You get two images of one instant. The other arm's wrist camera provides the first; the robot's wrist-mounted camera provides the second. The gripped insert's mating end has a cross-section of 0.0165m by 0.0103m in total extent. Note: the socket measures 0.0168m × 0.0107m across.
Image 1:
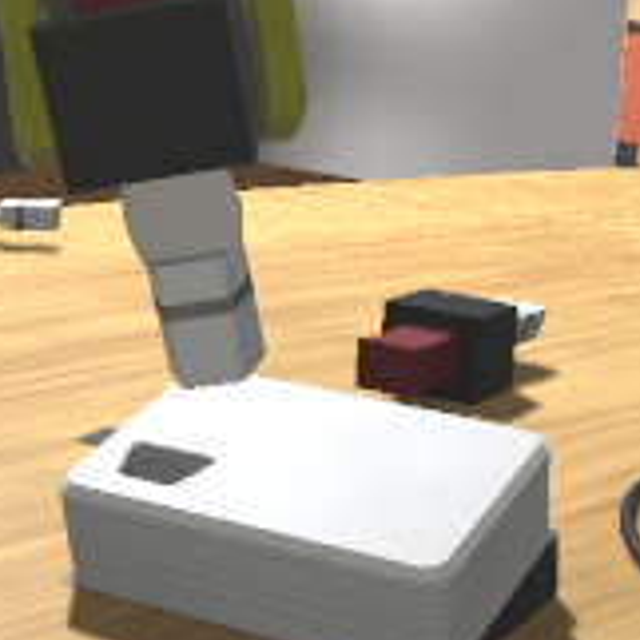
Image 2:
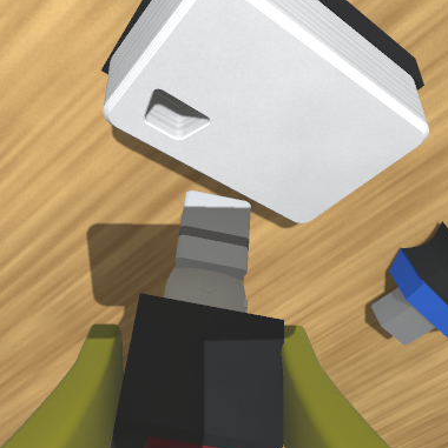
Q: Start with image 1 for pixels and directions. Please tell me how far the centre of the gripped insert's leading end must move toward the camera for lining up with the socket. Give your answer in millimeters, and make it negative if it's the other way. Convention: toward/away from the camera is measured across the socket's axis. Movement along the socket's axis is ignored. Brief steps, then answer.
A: Image 1: tip at (216, 373), socket at (160, 464)
Image 2: tip at (215, 209), socket at (173, 118)
Let g be the gap along the axis, d the offset away from image 1's camera, and s the offset to the right in image 1
s ≈ 11.3 mm
In image 1 it looks 13.7 mm out along the axis: 0.87 g + 0.5 d - 0.01 s = 13.7
In image 2 it looks 21.6 mm out along the axis: 0.65 g - 0.76 d - 0.03 s = 21.6
Solving: g = 21.8 mm, d = -10.2 mm
Final answer: -10.2

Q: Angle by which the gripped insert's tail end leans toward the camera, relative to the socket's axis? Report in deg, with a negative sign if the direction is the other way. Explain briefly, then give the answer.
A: If it were straight, the gripped insert would be seen about 63° from end-on
It's seen about 67° from end-on
Its tail end leans 67 - 63 = 4° away from the camera, so its tip points toward the camera
Final answer: -4

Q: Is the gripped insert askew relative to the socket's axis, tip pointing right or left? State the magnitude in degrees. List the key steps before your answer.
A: Tip at (216, 373)
50 mm back along its center line: (153, 83)
If it were straight, that would be at (185, 83)
The difference has a component of 30.7 px left
At about 6.61 px/mm, that's 30.7 / 6.61 = 4.6 mm
Its tail end leans asin(4.6 / 50) = 5° that way, so its tip points right
Final answer: 5° right

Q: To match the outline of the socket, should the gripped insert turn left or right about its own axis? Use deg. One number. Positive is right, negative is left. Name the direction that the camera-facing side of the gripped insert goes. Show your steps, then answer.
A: Across its tip, its midline runs from (170, 379) to (262, 366)
Matched to the socket, that would run from (177, 370) to (256, 376)
So it's rolled about 26° right
Final answer: -26
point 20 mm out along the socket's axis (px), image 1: (147, 363)
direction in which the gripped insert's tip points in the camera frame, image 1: [0.19, 0.81, 0.55]
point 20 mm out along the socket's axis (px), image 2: (170, 174)
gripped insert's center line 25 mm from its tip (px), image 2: (206, 288)
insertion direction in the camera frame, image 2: [0.01, -0.83, 0.55]
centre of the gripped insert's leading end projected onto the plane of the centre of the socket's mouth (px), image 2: (214, 148)
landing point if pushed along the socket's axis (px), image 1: (228, 486)

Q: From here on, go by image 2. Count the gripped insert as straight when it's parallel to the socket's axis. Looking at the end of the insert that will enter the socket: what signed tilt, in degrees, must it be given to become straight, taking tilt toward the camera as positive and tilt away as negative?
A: 4°

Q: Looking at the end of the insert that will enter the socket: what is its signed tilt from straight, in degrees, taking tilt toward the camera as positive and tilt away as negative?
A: -4°

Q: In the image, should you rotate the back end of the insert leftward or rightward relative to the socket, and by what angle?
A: Rightward, 5°
